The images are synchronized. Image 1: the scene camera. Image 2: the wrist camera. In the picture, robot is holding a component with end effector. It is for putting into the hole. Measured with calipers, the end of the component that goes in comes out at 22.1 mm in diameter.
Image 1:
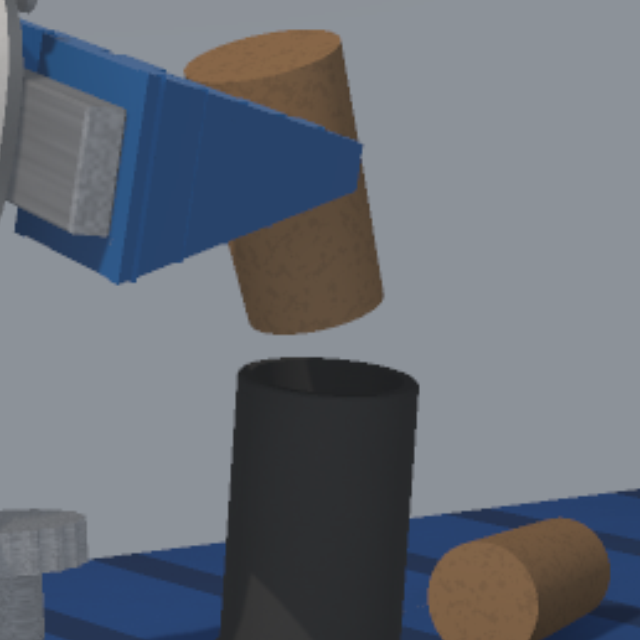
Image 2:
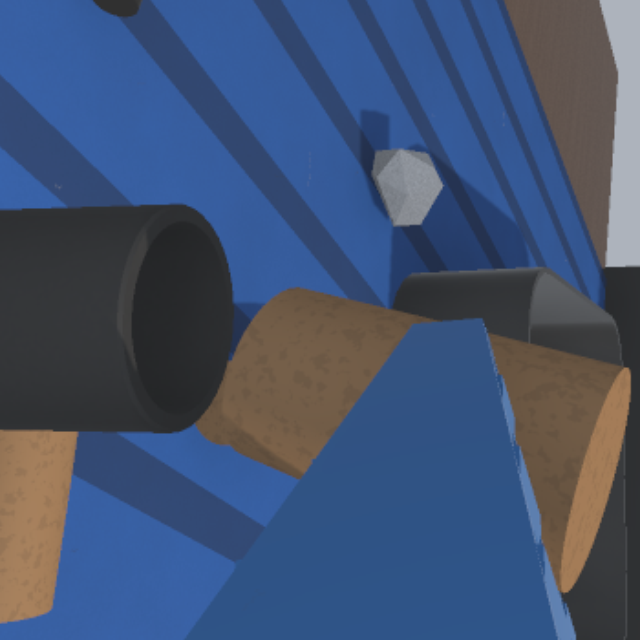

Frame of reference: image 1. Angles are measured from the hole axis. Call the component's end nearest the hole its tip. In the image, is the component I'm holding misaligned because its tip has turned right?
Yes
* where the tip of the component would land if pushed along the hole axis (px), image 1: [310, 384]
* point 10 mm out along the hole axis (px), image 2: [263, 316]
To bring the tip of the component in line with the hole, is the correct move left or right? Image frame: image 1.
right
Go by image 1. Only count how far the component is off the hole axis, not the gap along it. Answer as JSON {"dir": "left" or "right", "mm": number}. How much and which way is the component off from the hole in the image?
{"dir": "left", "mm": 2.5}
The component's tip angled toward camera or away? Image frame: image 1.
away
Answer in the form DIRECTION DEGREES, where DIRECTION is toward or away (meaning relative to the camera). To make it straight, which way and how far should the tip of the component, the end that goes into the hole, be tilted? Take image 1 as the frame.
toward 9
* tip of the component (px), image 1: [316, 307]
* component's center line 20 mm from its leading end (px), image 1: [289, 181]
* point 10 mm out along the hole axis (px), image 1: [333, 311]
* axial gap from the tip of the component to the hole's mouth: 11.5 mm
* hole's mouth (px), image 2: [184, 316]
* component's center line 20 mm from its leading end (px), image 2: [428, 421]
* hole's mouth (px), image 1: [328, 376]
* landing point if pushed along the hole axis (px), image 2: [187, 370]
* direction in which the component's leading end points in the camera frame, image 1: [0.21, 0.95, 0.23]
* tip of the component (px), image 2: [277, 370]
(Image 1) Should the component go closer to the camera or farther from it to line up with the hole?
Farther
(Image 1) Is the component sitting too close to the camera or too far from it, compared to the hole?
Too close
